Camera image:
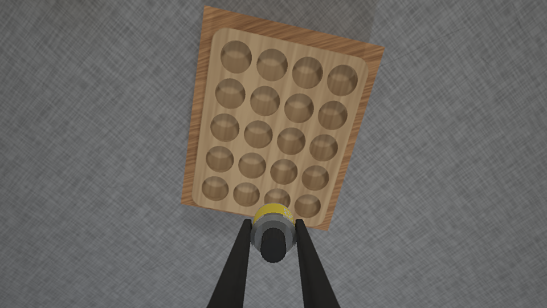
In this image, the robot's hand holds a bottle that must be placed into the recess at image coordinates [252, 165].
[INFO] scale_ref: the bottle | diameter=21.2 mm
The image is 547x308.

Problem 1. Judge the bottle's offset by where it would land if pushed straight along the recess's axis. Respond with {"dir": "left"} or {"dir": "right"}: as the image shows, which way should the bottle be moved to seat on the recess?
{"dir": "left"}
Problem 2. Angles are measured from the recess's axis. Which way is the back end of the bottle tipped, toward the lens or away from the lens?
Toward the lens
